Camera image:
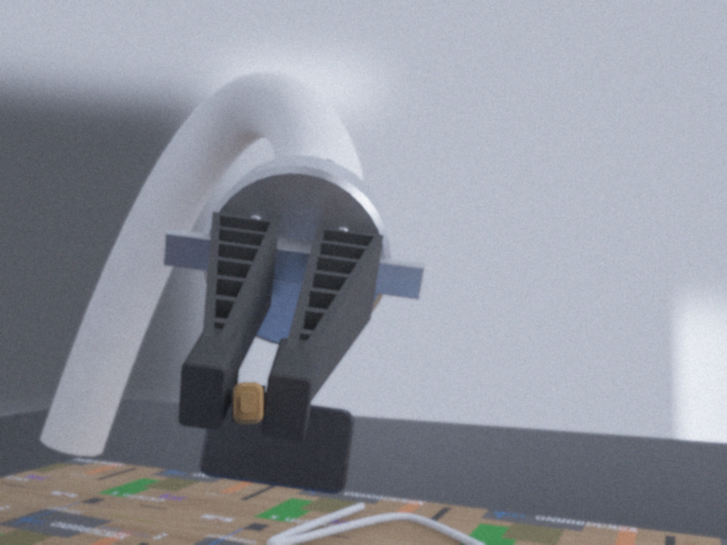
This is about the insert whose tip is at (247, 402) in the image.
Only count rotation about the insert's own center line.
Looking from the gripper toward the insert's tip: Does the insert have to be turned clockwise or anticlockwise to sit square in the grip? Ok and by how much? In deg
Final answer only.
Anticlockwise, 9°
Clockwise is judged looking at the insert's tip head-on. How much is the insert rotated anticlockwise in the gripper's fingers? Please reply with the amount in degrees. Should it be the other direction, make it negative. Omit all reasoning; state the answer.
9
